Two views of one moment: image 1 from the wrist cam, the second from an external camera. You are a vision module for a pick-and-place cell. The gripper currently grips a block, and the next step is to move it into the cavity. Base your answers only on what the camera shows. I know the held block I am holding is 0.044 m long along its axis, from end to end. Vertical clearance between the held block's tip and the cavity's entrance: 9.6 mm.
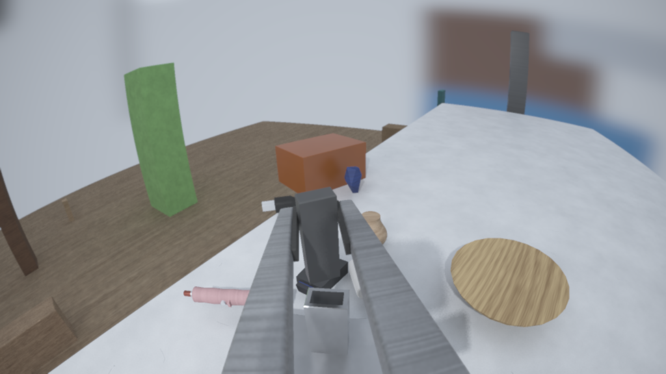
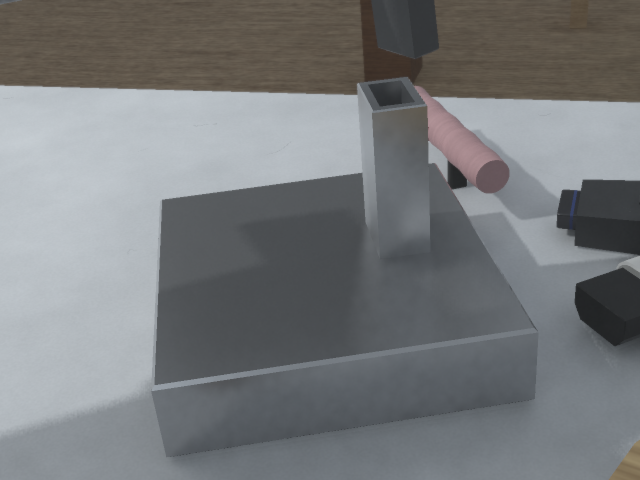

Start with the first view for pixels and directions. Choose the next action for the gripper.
Swing the block's upper end 5° away from the viewer, pivoting on its tip. Twist it 25° clockwise, as seen from its upper end. Shift the block 1.2 mm to the right and 5.4 mm toward the viewer. Then push it straight in.
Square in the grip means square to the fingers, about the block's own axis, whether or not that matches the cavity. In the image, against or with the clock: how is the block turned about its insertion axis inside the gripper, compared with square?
against the clock
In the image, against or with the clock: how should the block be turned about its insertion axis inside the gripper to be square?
with the clock
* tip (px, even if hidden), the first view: (322, 275)
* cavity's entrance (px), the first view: (327, 297)
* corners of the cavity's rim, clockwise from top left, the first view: (312, 290), (344, 292), (342, 305), (309, 303)
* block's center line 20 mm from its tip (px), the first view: (319, 243)
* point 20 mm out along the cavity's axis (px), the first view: (324, 266)
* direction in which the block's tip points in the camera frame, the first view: [0.04, 0.87, 0.49]
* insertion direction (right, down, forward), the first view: [0.03, 0.91, 0.41]
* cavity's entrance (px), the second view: (390, 93)
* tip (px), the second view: (408, 49)
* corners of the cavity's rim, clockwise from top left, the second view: (367, 84), (400, 80), (415, 102), (379, 106)
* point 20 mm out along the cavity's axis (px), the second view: (387, 11)
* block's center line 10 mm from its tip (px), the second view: (403, 8)
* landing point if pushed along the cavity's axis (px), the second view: (409, 87)
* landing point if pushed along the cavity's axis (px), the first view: (324, 290)
